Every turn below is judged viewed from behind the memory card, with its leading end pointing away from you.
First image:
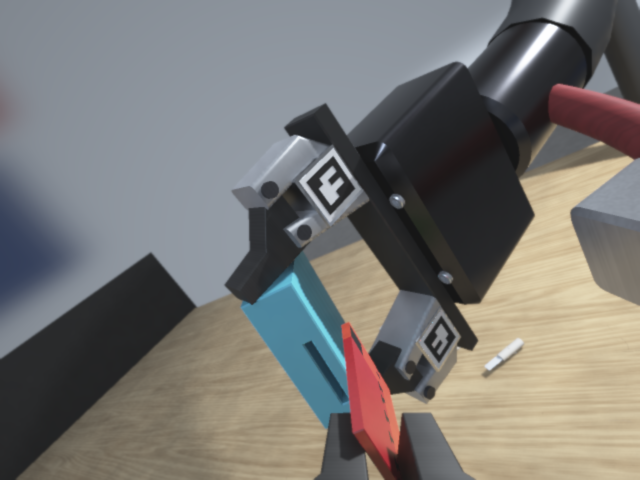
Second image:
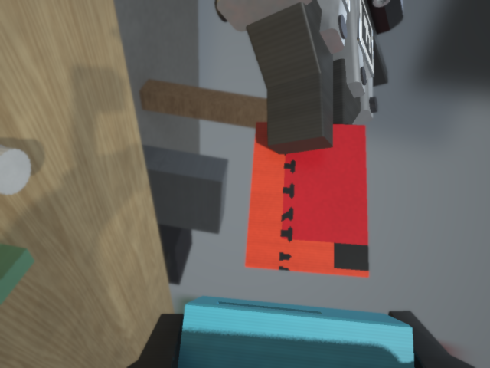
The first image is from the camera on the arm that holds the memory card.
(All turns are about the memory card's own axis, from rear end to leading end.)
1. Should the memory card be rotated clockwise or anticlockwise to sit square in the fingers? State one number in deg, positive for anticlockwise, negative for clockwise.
-28
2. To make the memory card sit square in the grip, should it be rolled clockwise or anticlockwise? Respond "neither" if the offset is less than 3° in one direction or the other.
Clockwise
